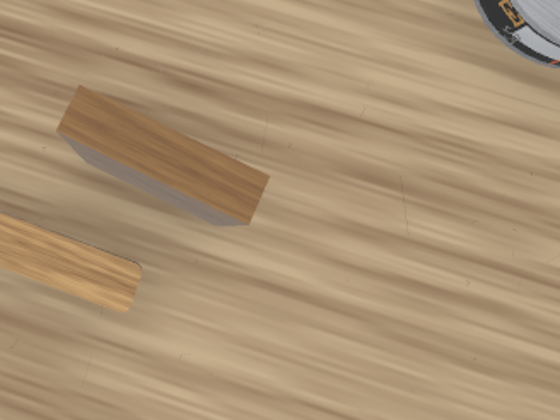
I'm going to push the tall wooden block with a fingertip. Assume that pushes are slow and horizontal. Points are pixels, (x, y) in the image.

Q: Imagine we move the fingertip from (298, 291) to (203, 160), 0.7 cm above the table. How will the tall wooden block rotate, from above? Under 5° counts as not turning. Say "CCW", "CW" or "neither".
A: CCW

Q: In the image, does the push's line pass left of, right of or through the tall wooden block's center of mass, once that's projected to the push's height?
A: Right of it

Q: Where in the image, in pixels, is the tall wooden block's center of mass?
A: (159, 167)

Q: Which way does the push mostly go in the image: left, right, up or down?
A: up
